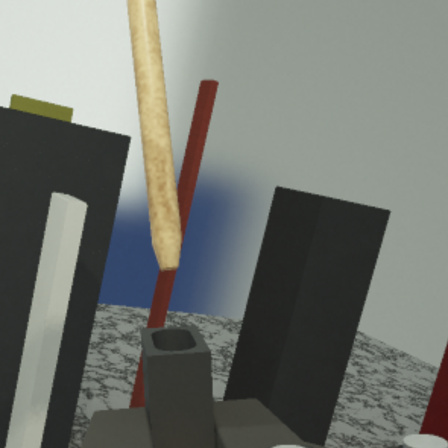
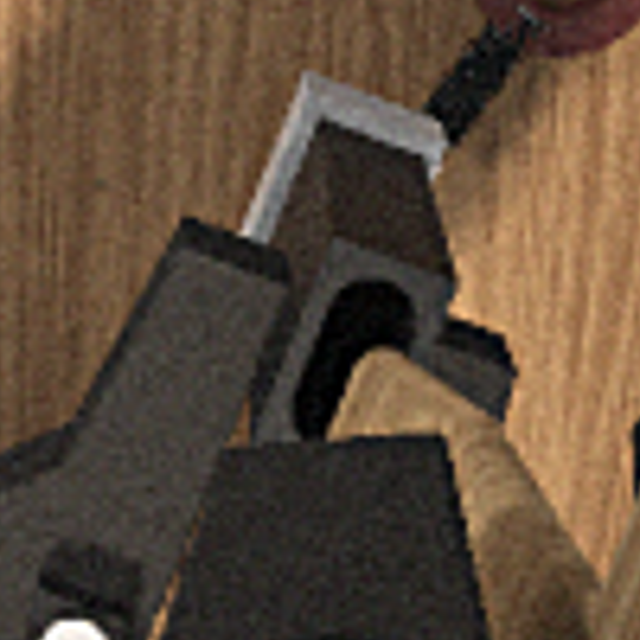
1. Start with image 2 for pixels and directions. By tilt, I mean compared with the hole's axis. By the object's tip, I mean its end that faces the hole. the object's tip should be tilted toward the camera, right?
yes

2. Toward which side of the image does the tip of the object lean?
Left

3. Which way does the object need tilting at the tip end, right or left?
Right
